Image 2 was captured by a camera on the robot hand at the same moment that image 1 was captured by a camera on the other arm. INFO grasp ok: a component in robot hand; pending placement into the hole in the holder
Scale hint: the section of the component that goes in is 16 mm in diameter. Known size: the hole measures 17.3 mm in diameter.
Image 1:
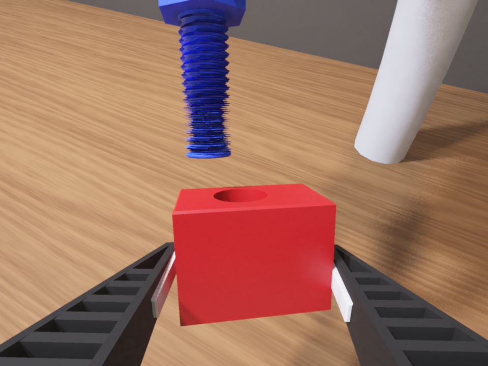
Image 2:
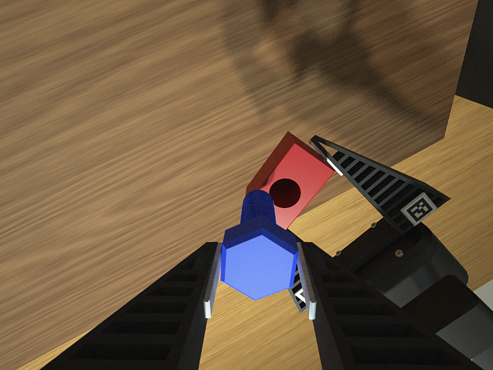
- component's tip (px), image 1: [209, 156]
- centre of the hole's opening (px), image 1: [240, 194]
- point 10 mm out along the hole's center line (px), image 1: [239, 163]
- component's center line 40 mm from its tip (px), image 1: [203, 29]
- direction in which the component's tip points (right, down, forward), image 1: [0.02, 0.98, 0.21]
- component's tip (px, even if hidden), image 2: [258, 203]
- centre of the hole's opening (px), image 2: [284, 193]
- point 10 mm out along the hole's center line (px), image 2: [286, 200]
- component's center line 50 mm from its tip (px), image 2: [258, 260]
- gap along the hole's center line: 11.5 mm
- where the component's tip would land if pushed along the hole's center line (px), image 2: [258, 195]
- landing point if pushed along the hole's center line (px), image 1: [210, 188]
